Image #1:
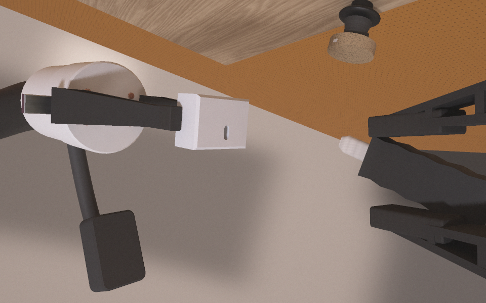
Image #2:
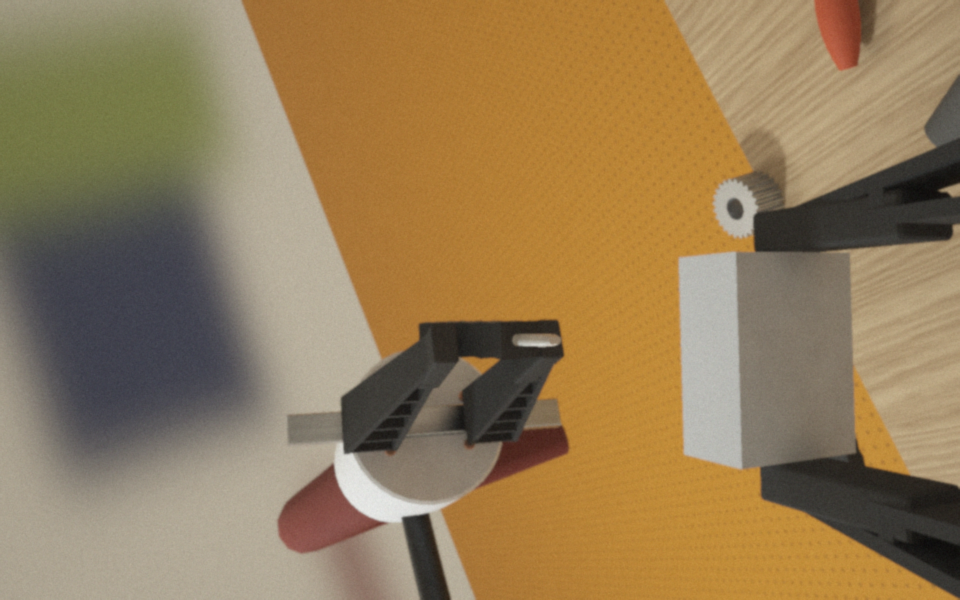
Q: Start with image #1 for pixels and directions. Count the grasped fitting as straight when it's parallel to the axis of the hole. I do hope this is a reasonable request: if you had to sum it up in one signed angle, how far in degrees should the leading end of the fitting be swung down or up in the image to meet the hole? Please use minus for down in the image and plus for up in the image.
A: -15°
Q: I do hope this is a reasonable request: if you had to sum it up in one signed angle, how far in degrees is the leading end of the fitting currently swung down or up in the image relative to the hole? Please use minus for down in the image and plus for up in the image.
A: +15°
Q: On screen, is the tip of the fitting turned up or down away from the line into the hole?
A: up
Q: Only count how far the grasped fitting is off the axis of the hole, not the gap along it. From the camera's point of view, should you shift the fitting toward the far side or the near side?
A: The far side
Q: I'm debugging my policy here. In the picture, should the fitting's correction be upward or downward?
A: Downward
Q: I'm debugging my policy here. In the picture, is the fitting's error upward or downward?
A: Upward
